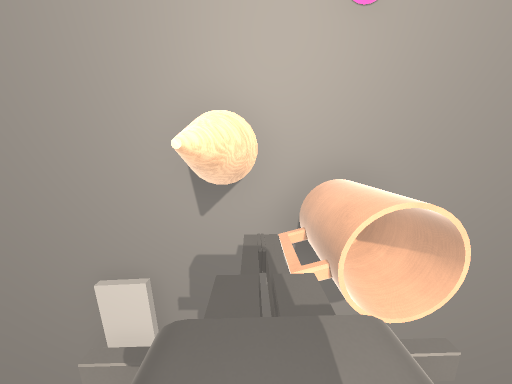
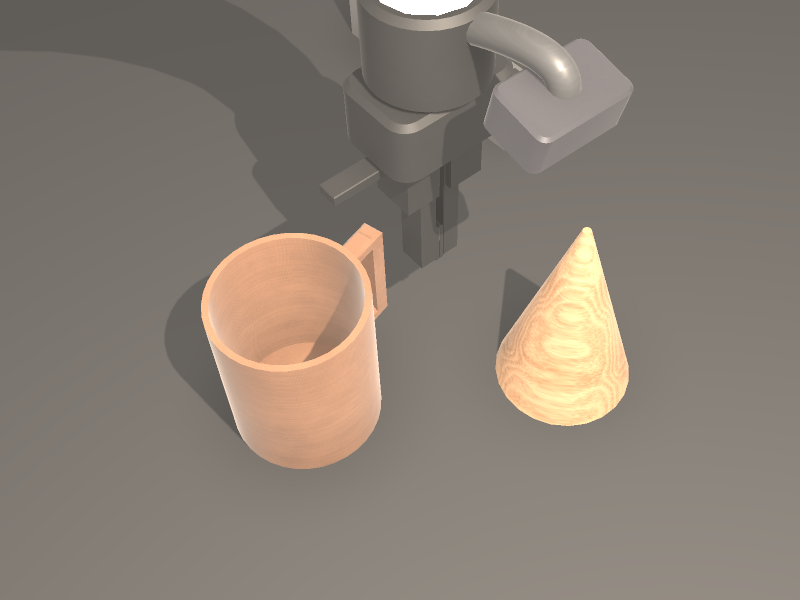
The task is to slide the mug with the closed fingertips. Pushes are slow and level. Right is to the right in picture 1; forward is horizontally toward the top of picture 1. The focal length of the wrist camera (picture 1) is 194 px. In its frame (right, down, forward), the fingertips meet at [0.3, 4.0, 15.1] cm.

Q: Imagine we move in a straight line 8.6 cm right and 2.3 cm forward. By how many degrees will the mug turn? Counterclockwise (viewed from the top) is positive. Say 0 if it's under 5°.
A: -36
